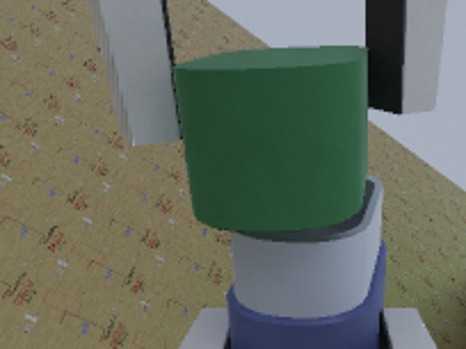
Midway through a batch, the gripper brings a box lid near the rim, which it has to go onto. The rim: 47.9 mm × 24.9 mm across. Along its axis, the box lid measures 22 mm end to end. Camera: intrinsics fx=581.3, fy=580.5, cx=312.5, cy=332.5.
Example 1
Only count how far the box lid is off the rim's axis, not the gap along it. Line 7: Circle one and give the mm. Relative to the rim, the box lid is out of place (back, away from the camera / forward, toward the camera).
Forward, toward the camera, 3 mm
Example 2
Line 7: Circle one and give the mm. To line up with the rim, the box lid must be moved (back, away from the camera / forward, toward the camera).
Back, away from the camera, 3 mm
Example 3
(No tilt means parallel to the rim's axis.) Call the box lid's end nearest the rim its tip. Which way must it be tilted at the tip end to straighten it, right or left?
left
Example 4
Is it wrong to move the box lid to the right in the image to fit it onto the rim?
No
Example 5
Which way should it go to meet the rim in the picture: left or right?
Right
